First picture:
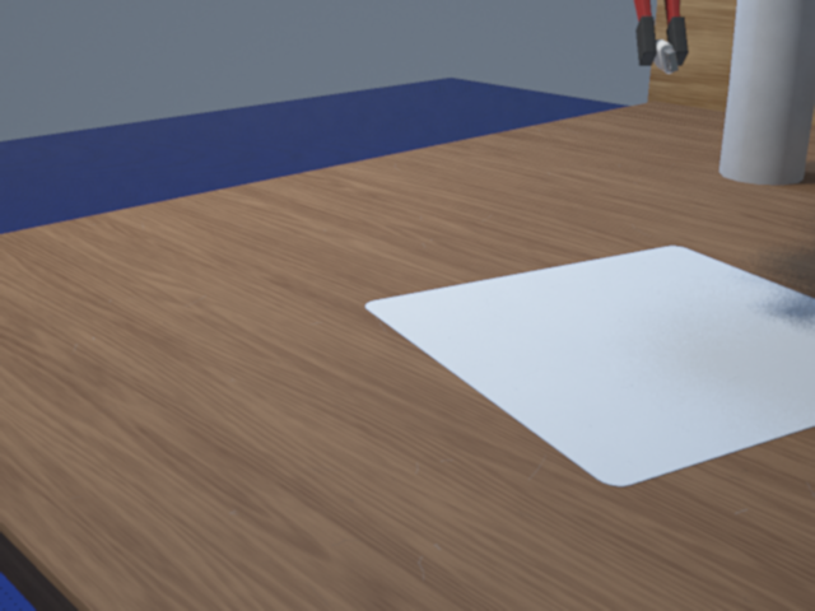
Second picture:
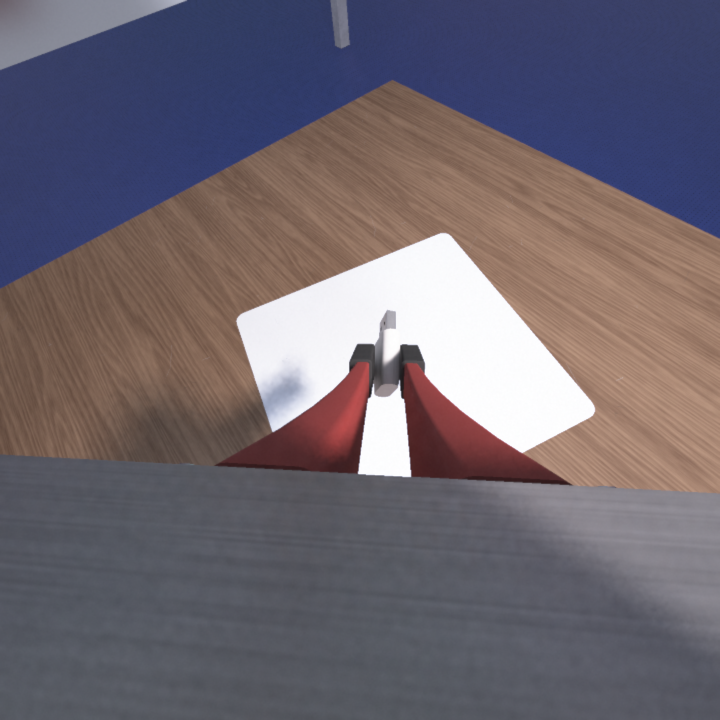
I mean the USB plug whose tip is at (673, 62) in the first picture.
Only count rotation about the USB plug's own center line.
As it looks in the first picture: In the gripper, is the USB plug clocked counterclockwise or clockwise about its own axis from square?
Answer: Counterclockwise

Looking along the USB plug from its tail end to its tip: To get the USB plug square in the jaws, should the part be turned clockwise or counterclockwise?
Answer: Counterclockwise

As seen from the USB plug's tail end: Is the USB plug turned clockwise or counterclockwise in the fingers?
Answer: Clockwise

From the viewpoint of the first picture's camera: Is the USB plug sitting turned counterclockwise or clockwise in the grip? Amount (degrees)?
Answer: 18° counterclockwise
